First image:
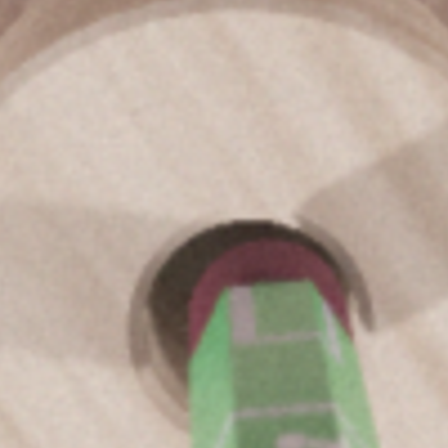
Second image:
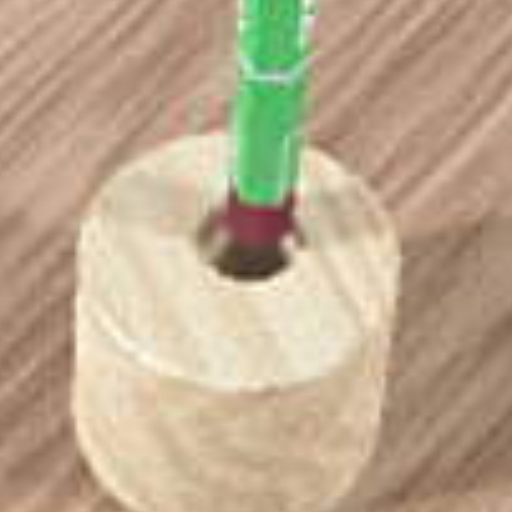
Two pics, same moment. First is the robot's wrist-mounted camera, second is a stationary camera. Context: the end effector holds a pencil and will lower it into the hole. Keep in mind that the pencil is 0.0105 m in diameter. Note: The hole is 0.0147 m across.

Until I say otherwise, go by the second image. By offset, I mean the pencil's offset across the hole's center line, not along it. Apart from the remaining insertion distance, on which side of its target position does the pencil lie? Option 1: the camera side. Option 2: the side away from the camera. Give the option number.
2

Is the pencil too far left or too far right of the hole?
right

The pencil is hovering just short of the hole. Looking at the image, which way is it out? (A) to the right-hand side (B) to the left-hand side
A

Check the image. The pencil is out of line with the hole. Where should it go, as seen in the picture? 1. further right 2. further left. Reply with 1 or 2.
2
